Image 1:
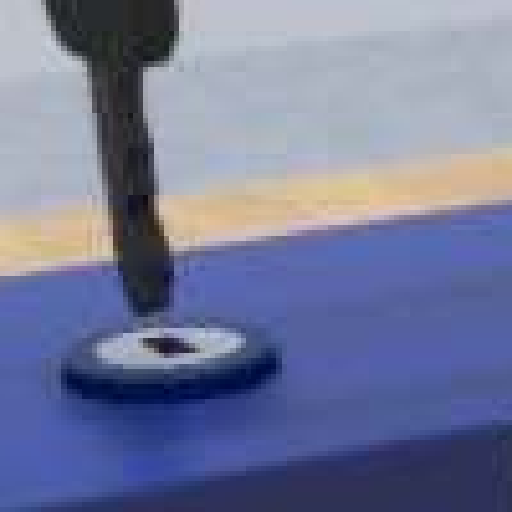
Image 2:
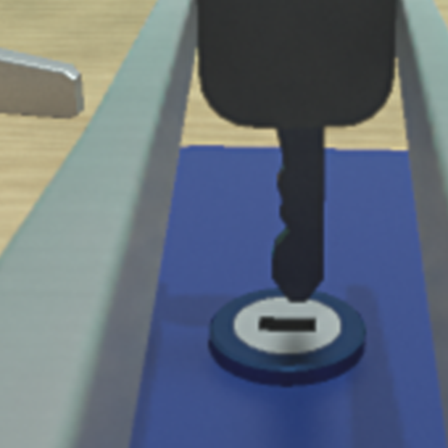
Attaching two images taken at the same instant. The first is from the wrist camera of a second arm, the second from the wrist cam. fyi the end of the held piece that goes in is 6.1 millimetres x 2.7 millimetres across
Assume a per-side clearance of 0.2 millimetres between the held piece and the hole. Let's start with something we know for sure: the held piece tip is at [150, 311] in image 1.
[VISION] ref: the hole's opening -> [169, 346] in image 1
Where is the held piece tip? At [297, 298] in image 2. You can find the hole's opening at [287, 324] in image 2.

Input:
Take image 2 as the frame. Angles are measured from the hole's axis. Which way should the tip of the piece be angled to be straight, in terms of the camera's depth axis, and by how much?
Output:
Away from the camera, 4°

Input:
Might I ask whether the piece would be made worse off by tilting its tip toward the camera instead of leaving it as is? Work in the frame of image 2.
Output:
Yes

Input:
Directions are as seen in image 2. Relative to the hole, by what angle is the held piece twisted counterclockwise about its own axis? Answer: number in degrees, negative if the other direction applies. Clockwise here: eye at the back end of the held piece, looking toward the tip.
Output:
+1

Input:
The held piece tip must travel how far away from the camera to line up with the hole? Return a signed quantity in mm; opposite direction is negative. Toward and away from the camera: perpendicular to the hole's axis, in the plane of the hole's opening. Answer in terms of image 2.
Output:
-1.0

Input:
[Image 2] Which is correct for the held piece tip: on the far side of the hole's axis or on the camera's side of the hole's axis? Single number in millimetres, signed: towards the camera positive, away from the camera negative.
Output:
-1.0

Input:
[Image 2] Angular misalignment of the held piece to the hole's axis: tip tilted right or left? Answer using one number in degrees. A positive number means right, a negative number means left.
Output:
+1

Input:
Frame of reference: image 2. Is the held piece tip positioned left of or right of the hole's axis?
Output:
right

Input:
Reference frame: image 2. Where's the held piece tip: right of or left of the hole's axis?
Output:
right
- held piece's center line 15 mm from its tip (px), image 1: [125, 133]
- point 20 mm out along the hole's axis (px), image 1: [151, 104]
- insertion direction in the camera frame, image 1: [0.07, 0.96, 0.25]
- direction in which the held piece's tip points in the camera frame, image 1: [0.13, 0.95, 0.30]
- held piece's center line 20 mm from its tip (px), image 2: [297, 131]
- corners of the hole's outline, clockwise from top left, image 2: [259, 316], [316, 318], [316, 332], [257, 331]
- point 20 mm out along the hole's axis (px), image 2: [290, 163]
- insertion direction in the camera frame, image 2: [-0.03, 0.96, 0.27]
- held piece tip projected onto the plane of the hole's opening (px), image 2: [297, 320]
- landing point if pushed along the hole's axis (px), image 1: [153, 345]
